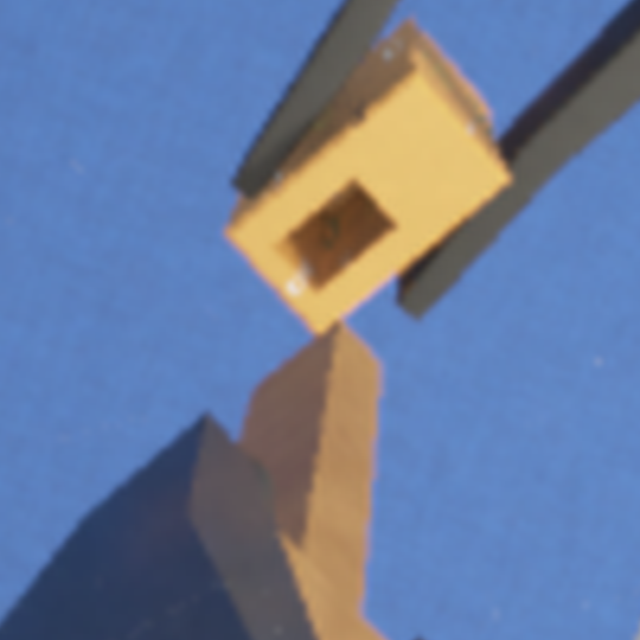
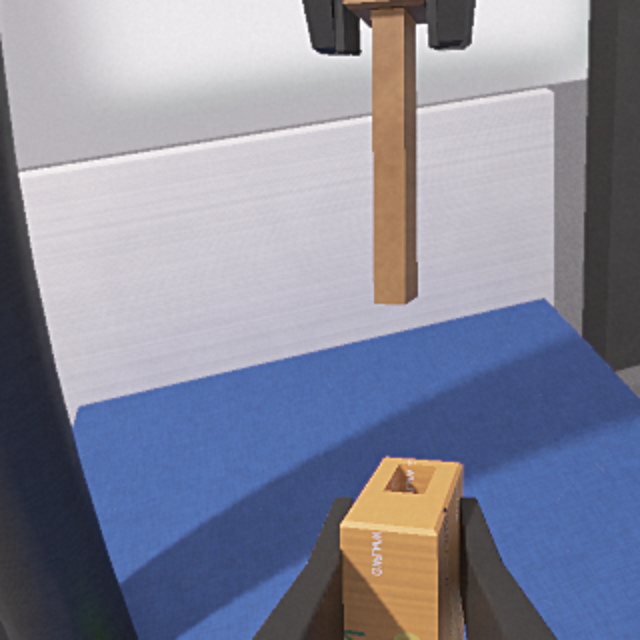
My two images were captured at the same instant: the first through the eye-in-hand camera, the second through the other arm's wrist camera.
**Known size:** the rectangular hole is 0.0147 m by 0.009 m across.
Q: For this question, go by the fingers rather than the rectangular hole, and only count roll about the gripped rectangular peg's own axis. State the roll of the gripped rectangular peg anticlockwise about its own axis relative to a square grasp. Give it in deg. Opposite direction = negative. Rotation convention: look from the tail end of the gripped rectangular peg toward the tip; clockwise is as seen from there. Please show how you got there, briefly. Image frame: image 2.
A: Across its tip, its midline runs from (381, 300) to (411, 300)
Square in the fingers, that would run from (381, 300) to (411, 300)
So it's rolled about 0°
Final answer: 0

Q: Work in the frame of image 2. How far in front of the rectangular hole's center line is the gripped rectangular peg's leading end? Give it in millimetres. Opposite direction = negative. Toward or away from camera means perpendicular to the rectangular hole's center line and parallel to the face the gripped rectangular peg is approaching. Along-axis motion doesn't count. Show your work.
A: Image 2: tip at (396, 300), rectangular hole at (411, 478)
Image 1: tip at (316, 375), rectangular hole at (335, 236)
Let g be the gap along the axis, d the offset away from image 2's camera, and s the offset to the right in image 2
s ≈ -2.9 mm
In image 2 it looks 37.8 mm out along the axis: 0.92 g + 0.39 d = 37.8
In image 1 it looks 15.7 mm out along the axis: 0.26 g + 0.85 d - 0.46 s = 15.7
Solving: g = 39.0 mm, d = 5.0 mm
Final answer: -5.0

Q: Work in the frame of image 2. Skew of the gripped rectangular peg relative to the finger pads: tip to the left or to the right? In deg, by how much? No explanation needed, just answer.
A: 0 deg

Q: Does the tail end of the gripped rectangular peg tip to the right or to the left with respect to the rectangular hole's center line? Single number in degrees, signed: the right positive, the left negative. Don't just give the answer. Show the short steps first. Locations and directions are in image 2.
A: Tip at (396, 300)
50 mm back along its center line: (394, 78)
If it were straight, that would be at (394, 78)
The difference has a component of 0.9 px to the right
At about 4.46 px/mm, that's 0.9 / 4.46 = 0.2 mm
Its tail end leans asin(0.2 / 50) = 0° that way
Final answer: 0
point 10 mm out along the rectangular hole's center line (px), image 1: (332, 256)
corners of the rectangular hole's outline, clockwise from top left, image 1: (271, 246), (355, 176), (399, 226), (315, 294)
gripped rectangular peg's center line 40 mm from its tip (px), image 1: (288, 531)
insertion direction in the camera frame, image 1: [0.12, -0.27, 0.96]
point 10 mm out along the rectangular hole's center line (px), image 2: (410, 433)
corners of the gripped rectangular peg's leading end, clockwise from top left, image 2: (373, 304), (388, 296), (417, 296), (405, 305)
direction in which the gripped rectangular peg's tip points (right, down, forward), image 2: [0.01, 1.00, 0.03]
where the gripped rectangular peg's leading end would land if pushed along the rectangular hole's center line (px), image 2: (398, 469)
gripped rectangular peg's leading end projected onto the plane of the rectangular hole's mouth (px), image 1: (330, 277)
